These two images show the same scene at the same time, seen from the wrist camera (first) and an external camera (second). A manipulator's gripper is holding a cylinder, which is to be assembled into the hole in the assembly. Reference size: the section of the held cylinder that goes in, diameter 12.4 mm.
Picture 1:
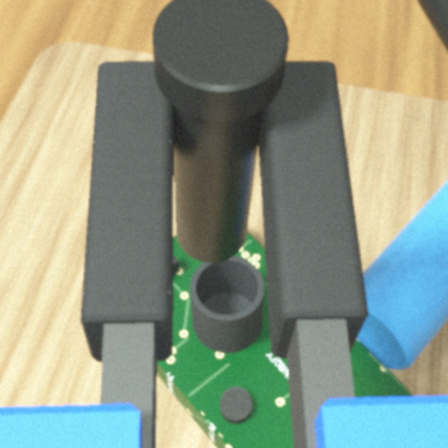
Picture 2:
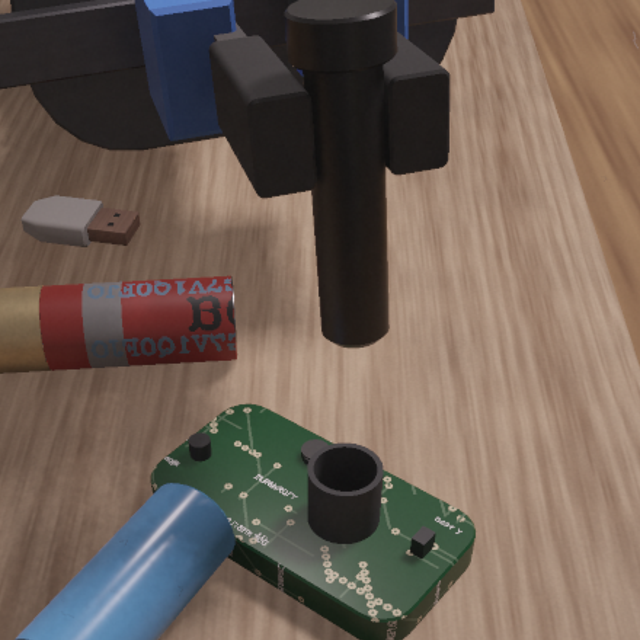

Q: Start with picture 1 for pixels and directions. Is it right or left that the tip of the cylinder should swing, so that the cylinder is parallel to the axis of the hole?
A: Right
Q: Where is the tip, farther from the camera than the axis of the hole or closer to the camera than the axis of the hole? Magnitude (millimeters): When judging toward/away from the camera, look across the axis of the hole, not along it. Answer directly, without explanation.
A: 5.8 mm closer
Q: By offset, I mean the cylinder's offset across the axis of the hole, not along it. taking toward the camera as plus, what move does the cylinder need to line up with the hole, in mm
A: -5.8 mm
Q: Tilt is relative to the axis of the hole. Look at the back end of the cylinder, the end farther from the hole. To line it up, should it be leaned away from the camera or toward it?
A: Away
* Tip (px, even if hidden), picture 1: [211, 233]
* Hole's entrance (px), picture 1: [227, 286]
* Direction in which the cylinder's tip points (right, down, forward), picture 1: [-0.04, 0.57, 0.82]
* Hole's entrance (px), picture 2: [345, 468]
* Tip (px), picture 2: [355, 334]
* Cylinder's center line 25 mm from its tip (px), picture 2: [349, 202]
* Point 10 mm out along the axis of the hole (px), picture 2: [347, 431]
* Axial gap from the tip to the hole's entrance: 28.1 mm
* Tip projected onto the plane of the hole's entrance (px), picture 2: [350, 447]
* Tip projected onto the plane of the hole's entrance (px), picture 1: [214, 312]
